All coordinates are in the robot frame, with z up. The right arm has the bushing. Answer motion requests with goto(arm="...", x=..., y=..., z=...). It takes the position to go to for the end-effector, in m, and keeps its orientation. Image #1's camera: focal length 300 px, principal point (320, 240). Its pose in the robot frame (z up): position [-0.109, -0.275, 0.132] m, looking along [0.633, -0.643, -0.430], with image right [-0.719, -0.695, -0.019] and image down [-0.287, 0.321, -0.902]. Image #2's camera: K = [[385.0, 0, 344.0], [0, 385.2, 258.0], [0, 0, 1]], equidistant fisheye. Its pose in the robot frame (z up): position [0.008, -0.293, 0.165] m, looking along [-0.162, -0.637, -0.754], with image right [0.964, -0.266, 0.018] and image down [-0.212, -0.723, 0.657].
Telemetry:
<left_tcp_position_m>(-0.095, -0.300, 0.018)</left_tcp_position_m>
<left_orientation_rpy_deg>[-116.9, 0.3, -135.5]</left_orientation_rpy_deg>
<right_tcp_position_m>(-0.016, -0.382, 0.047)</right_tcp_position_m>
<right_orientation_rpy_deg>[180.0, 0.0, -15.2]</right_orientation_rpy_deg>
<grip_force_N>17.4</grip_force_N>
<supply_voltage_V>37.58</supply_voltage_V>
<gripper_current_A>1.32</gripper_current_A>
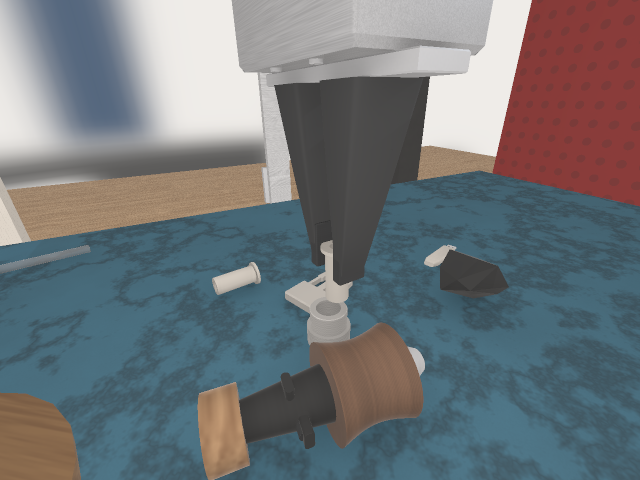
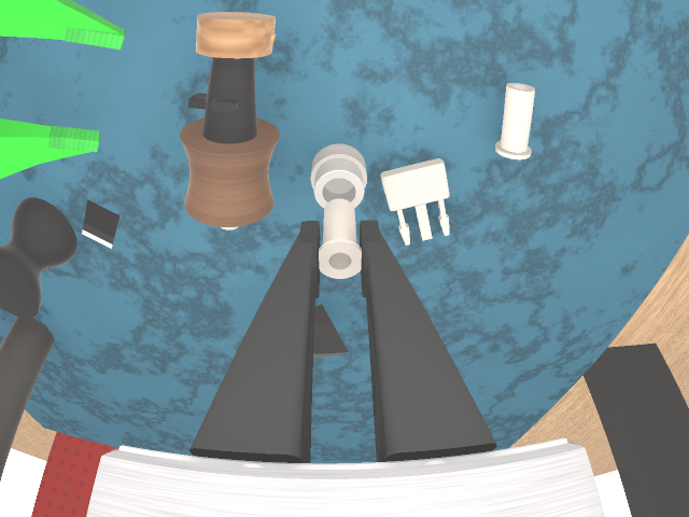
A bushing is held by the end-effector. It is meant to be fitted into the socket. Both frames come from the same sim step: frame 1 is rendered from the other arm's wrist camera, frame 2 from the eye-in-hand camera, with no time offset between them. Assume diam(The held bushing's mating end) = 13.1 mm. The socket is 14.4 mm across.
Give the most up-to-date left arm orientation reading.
[-116.9, 0.3, -135.5]
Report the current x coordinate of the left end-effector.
-0.095 m
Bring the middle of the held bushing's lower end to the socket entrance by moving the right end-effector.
goto(arm="right", x=-0.014, y=-0.376, z=0.041)
